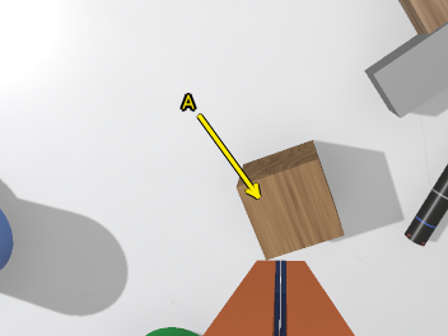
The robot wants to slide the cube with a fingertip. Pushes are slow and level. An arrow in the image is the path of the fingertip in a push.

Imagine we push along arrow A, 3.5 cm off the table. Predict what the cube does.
It slides, and turns counterclockwise by about 25° (seen from above).
